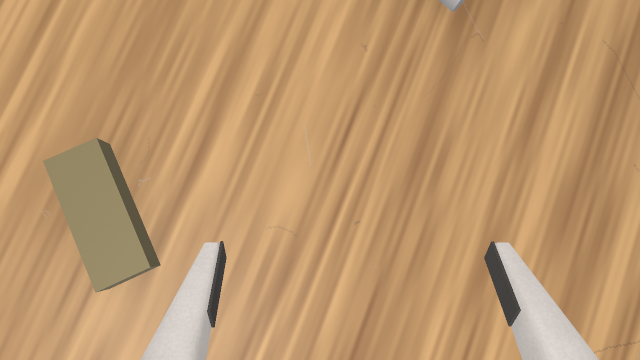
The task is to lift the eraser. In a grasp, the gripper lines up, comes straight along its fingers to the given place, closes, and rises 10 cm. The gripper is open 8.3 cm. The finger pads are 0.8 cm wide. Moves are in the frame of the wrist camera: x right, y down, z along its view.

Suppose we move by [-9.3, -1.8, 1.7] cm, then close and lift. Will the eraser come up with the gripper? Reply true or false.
false

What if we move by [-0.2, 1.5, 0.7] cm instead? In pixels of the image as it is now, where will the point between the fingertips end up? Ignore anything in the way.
[350, 292]

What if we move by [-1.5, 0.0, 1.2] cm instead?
[310, 243]
